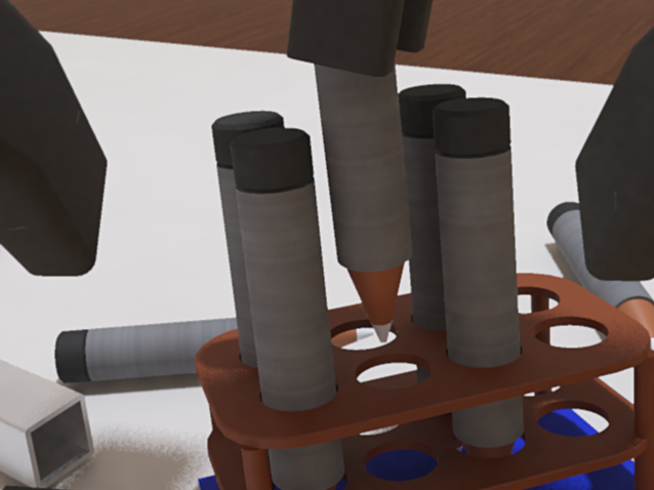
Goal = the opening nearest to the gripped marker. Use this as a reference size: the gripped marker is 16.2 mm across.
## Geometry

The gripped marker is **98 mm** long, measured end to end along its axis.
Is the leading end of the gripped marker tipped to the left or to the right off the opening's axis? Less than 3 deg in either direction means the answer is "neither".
neither

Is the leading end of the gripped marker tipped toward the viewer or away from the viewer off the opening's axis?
Away

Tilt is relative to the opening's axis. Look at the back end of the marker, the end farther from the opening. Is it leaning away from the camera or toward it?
Toward it

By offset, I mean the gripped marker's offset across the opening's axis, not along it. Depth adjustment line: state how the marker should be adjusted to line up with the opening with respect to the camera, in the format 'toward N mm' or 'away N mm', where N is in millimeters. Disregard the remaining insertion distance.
toward 1 mm

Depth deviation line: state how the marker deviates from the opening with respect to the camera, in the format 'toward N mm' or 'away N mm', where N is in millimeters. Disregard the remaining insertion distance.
away 1 mm

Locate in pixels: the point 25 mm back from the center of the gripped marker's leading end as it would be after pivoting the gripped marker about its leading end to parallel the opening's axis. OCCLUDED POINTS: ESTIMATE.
(374, 234)

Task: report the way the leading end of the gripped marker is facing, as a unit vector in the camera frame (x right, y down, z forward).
[0.12, 0.93, 0.35]

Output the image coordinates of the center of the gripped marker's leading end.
(383, 341)

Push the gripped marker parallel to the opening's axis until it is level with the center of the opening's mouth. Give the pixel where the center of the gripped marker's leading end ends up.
(385, 368)

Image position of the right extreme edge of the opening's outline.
(432, 367)

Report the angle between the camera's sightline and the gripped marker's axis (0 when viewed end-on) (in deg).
61

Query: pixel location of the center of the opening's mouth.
(393, 370)

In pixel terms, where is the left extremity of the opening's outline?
(355, 373)
